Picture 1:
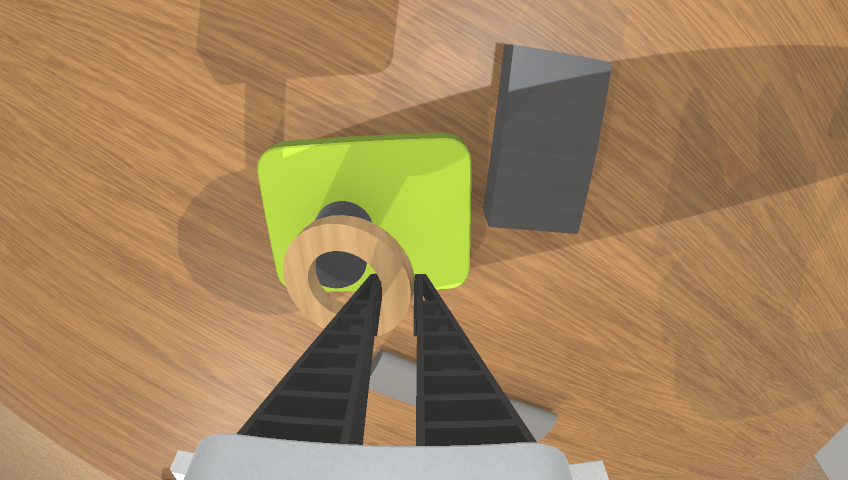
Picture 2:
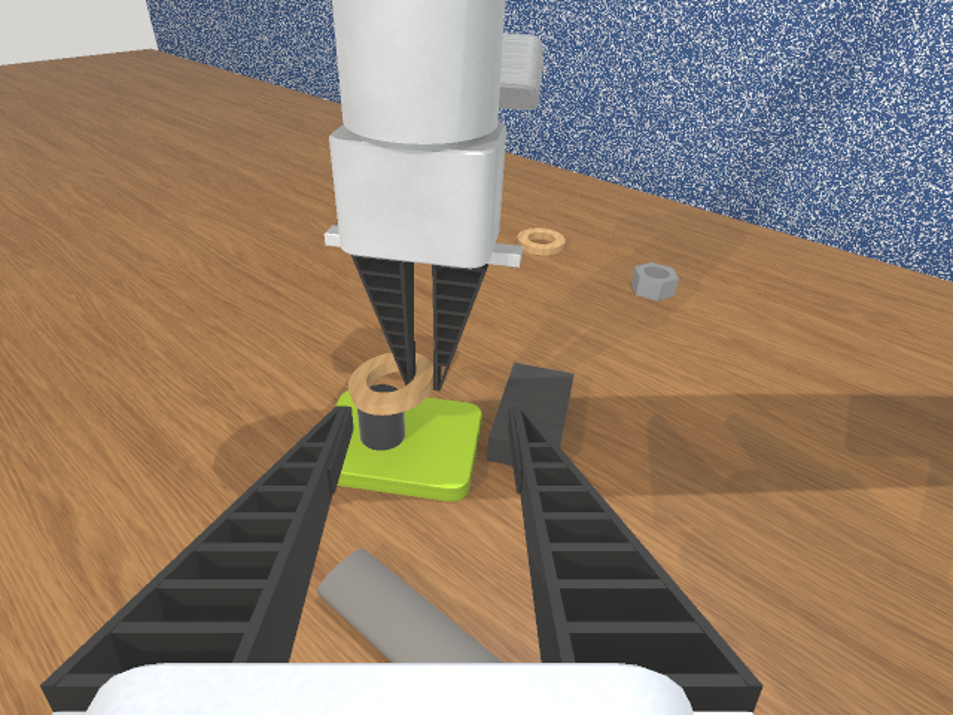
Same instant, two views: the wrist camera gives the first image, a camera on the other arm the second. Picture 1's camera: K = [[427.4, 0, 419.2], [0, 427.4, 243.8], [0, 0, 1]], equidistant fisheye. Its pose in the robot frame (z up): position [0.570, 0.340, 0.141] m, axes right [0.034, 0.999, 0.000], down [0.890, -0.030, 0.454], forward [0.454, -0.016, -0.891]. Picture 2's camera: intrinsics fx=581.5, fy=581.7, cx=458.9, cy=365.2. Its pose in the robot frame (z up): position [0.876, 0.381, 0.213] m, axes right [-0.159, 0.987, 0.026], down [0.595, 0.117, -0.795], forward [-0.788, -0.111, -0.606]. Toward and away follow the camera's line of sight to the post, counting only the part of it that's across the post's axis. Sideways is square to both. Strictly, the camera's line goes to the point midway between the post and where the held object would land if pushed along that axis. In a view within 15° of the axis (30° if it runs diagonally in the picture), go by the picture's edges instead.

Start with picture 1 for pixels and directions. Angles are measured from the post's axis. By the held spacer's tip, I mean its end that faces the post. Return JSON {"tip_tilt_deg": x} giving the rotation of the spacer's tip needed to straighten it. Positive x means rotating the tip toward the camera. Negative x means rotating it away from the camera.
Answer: {"tip_tilt_deg": -5}
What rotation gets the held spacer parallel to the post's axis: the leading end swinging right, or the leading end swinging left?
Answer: Left
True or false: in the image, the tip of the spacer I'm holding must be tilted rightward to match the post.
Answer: False
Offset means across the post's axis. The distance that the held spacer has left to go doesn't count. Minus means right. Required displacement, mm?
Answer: 7.8 mm
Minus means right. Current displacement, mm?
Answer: -7.8 mm
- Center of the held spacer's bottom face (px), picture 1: [350, 274]
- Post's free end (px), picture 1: [332, 259]
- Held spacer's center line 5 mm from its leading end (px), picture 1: [345, 282]
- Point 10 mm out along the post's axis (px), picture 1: [327, 273]
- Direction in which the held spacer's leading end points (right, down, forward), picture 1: [0.18, -0.46, 0.87]
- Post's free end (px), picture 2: [380, 399]
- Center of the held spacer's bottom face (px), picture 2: [393, 386]
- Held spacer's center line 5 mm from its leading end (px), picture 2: [391, 379]
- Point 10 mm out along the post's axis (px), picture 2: [379, 385]
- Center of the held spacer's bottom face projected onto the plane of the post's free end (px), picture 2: [394, 401]
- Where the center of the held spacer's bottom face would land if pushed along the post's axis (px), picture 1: [354, 260]
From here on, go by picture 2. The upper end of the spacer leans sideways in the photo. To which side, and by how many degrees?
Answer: Left, 10°
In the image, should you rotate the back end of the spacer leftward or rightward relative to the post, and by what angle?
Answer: Rightward, 10°
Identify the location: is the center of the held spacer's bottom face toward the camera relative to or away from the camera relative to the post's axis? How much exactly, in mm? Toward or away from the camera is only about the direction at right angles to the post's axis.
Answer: Toward, 3.0 mm
